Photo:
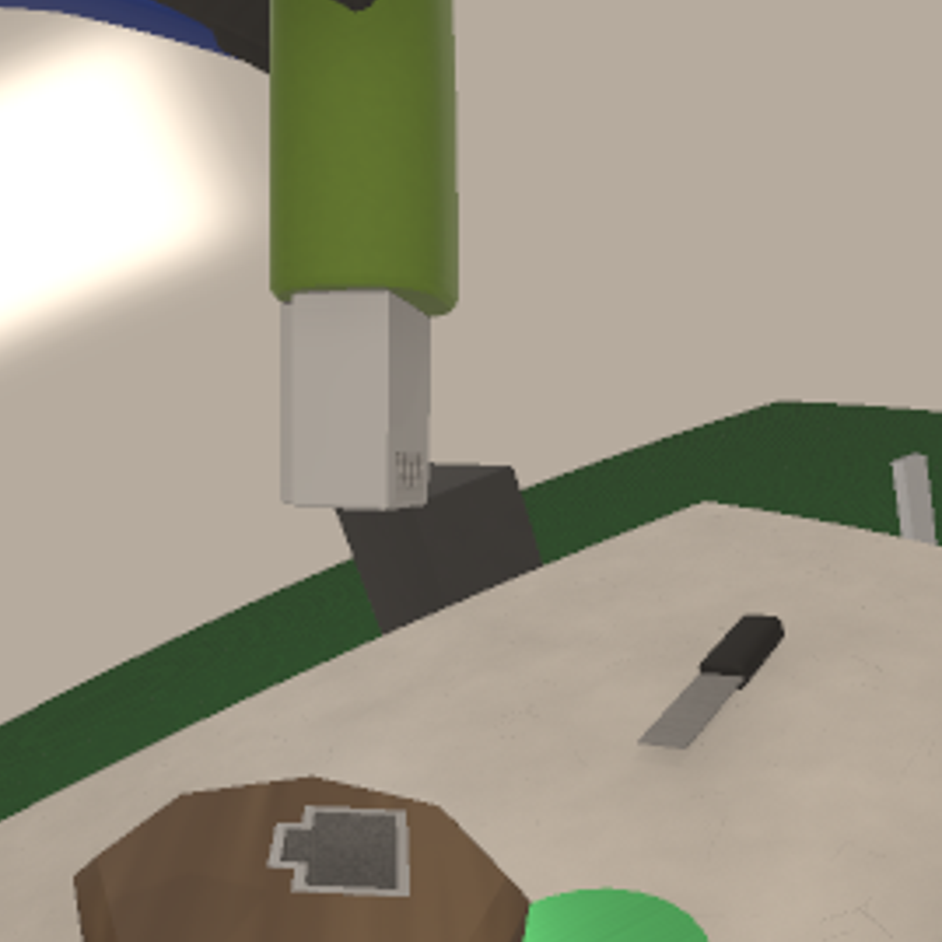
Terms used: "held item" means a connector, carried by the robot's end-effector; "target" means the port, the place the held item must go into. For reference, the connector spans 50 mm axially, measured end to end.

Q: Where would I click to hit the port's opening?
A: (353, 848)
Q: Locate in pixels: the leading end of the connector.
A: (364, 505)
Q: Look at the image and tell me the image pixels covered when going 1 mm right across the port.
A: 12.1
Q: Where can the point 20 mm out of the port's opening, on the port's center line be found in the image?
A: (362, 610)
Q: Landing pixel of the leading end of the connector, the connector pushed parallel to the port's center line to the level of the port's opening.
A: (352, 838)
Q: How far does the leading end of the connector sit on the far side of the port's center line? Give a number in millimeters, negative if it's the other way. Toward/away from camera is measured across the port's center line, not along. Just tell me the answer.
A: 1.6
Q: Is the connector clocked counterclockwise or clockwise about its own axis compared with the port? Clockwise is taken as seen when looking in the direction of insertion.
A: clockwise
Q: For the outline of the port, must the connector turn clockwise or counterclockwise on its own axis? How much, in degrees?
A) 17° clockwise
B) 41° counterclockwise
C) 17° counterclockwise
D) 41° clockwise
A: C
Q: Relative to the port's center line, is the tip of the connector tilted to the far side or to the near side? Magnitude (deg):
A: near side, 6°
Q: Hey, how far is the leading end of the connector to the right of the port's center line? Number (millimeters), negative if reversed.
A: -0.1
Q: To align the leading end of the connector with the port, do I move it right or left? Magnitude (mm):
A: right, 0.1 mm
